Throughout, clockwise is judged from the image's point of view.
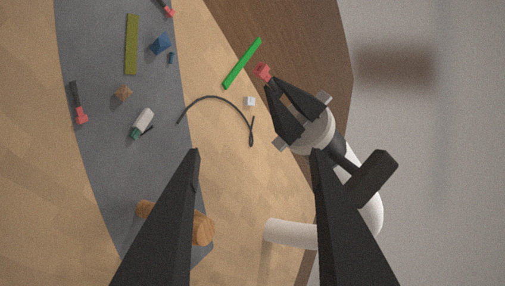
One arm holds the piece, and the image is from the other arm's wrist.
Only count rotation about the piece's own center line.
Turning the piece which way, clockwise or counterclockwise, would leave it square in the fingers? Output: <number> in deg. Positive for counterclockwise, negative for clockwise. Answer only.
-12
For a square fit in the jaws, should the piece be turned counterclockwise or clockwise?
clockwise
